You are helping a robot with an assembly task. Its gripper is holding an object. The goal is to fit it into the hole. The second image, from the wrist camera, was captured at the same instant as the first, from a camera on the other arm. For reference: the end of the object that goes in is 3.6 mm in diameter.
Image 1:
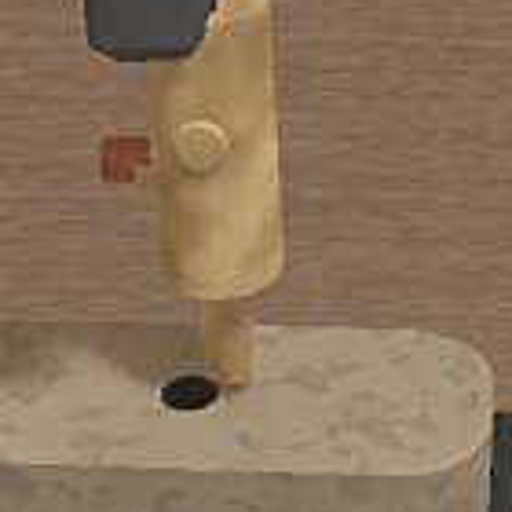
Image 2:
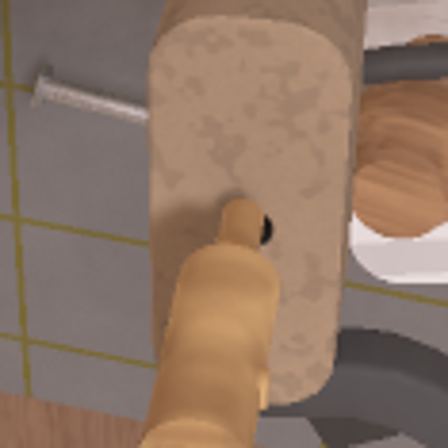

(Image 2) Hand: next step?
Shift the object 0.7 mm right and 3.2 mm to the far side. Then push it straight in.
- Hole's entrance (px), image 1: (189,393)
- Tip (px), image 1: (232,369)
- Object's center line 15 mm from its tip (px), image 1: (217,191)
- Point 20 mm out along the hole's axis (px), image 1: (165,155)
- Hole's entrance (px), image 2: (249,228)
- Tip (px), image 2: (243,214)
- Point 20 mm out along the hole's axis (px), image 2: (218,384)
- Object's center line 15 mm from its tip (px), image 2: (220,330)
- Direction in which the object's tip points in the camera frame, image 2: [0.07, -0.75, 0.65]
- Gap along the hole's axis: 2.1 mm
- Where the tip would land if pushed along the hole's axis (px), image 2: (247,199)
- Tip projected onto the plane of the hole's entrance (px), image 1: (234,392)
